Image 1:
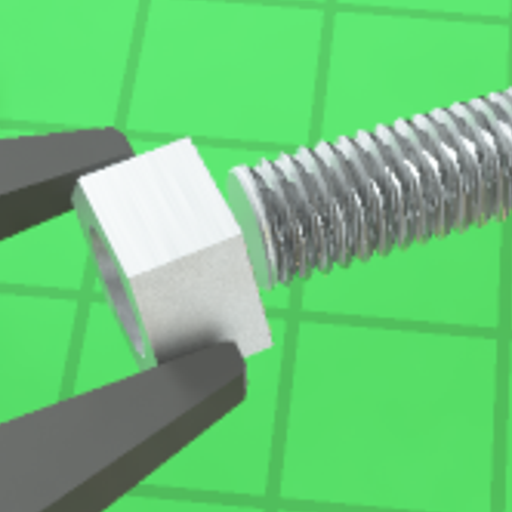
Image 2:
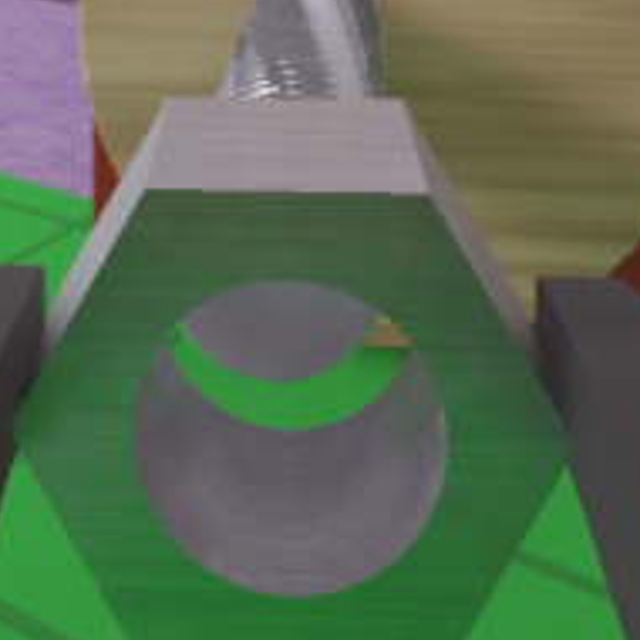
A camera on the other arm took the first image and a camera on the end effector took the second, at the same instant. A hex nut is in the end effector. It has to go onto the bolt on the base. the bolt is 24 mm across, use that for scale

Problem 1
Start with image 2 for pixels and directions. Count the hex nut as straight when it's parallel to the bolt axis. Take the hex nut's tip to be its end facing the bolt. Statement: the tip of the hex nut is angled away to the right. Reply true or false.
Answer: false
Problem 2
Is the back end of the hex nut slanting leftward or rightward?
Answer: It slants rightward.
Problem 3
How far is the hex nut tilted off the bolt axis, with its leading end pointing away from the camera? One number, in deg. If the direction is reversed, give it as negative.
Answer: -1
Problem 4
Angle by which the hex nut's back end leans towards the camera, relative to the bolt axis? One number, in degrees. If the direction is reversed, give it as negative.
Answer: -1
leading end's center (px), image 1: (222, 249)
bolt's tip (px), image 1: (247, 230)
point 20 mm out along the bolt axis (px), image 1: (140, 262)
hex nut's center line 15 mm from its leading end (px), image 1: (144, 279)
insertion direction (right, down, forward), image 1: [0.94, -0.30, 0.19]
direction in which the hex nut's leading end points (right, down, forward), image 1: [0.91, -0.38, 0.19]
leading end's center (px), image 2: (286, 299)
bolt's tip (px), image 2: (270, 268)
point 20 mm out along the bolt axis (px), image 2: (249, 379)
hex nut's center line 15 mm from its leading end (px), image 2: (287, 395)
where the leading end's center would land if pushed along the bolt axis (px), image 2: (290, 273)
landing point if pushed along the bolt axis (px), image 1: (250, 240)
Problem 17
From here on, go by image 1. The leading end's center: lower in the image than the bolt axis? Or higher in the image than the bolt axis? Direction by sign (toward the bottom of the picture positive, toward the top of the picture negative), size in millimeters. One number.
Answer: 1.8
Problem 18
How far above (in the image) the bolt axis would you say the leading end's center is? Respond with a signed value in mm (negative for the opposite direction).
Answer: -1.8
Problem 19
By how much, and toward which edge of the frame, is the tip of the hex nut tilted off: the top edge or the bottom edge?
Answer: 5° toward the top edge
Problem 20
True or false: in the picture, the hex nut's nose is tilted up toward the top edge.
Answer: True
